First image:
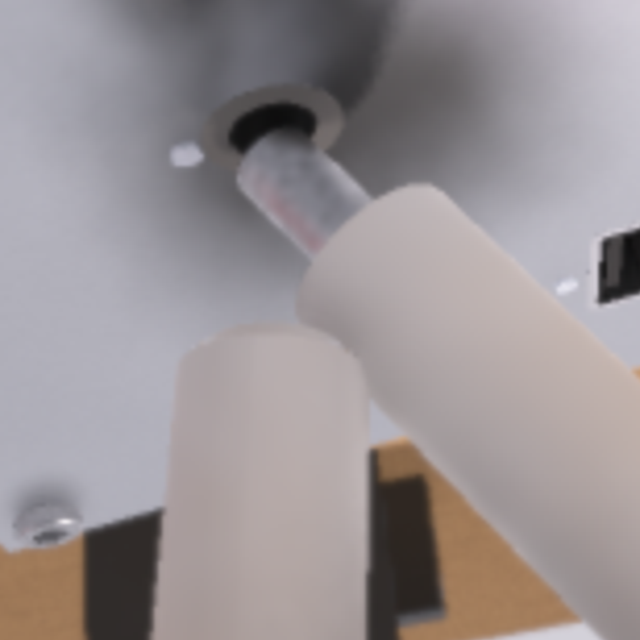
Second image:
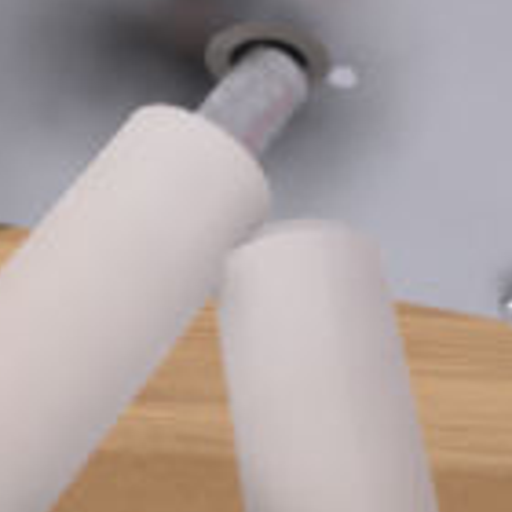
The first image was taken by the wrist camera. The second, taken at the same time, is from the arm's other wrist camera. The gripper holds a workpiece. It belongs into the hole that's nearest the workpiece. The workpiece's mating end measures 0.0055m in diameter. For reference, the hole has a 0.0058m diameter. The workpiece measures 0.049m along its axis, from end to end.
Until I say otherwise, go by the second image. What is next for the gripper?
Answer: Tilt the workpiece's tail end 25° right and 3° to the far side, pivoting on its tip. Shift the workpiece 1 mm left and 1 mm to the far side. Then push it straight in.
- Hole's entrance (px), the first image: [273, 130]
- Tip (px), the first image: [264, 153]
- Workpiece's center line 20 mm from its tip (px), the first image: [468, 355]
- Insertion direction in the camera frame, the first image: [-0.31, -0.84, 0.44]
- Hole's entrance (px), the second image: [267, 61]
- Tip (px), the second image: [280, 67]
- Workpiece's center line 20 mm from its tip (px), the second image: [126, 259]
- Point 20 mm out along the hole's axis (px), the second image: [234, 299]
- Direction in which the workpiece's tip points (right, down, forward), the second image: [0.61, -0.70, 0.37]
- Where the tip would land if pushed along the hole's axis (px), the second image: [282, 57]
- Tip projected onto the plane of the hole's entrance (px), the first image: [261, 141]
